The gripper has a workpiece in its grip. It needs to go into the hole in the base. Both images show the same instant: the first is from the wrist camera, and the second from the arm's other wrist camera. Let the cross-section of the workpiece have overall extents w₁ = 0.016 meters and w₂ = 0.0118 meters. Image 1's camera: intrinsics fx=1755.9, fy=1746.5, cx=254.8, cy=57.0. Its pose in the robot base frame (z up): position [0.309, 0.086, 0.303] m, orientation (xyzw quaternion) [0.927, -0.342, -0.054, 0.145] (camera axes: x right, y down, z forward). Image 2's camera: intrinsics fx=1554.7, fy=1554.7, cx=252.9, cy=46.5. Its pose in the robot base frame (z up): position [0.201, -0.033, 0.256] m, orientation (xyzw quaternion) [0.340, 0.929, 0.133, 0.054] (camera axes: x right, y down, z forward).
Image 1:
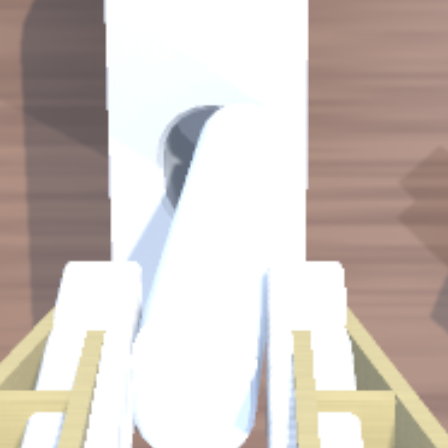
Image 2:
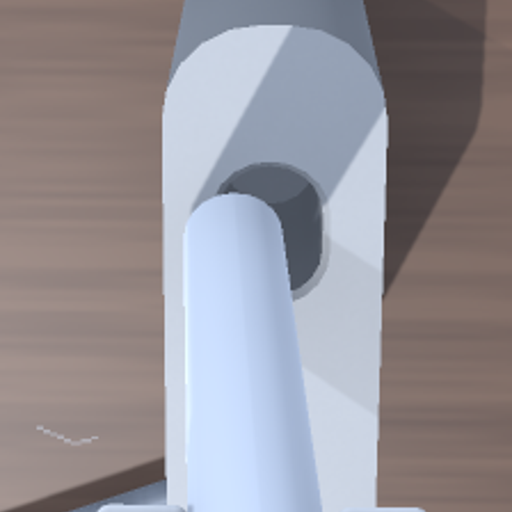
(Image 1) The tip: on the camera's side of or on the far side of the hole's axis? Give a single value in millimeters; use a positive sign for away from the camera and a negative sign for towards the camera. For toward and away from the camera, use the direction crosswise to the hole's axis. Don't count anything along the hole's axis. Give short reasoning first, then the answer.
Image 1: tip at (243, 159), hole at (211, 170)
Image 2: tip at (233, 251), hole at (270, 234)
Let g be the gap along the axis, d the offset away from image 1's camera, and s the offset to the right in image 1
s ≈ 4.3 mm
In image 1 it looks -1.7 mm out along the axis: 0.37 g + 0.93 d - 0.02 s = -1.7
In image 2 it looks 2.0 mm out along the axis: 0.4 g - 0.92 d - 0.05 s = 2.0
Solving: g = 0.8 mm, d = -2.1 mm
Answer: -2.1
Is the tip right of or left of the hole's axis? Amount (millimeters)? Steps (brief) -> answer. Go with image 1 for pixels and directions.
Tip at (243, 159), hole at (211, 170)
Gap along the axis ≈ 0.8 mm
Pushed straight in, it lands at (243, 157)
Its miss has a component of 32.3 px right
Scale that way ≈ 7.48 px/mm
Offset = 32.3 / 7.48 = 4.3 mm
Answer: right, 4.3 mm
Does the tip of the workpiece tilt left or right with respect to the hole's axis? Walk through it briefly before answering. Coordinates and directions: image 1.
Tip at (243, 159)
50 mm back along its center line: (212, 298)
If it were straight, that would be at (240, 328)
The difference has a component of 29.3 px left
At about 9.46 px/mm, that's 29.3 / 9.46 = 3.1 mm
Its tail end leans asin(3.1 / 50) = 4° that way, so its tip points right
Answer: right
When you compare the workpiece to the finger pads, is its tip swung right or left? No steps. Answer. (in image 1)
right
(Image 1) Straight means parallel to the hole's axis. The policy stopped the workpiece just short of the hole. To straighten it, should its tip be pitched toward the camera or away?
Its tip should be pitched toward the camera.
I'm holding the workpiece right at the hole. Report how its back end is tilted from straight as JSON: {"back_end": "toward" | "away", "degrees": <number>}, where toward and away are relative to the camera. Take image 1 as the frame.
{"back_end": "toward", "degrees": 4}
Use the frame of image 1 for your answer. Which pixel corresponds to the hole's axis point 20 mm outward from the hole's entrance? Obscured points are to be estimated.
(207, 229)
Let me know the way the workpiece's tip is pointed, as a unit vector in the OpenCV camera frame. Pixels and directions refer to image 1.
[0.06, -0.24, 0.97]
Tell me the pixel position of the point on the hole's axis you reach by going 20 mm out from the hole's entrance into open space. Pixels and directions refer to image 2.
(270, 309)
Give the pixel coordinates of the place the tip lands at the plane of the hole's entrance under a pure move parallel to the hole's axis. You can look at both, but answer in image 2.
(233, 248)
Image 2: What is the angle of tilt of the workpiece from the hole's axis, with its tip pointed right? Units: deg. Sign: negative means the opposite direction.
-3
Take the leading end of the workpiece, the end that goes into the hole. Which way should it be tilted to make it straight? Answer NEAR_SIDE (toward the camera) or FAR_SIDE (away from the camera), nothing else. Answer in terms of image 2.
FAR_SIDE
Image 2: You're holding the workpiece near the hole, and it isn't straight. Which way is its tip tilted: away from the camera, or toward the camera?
toward
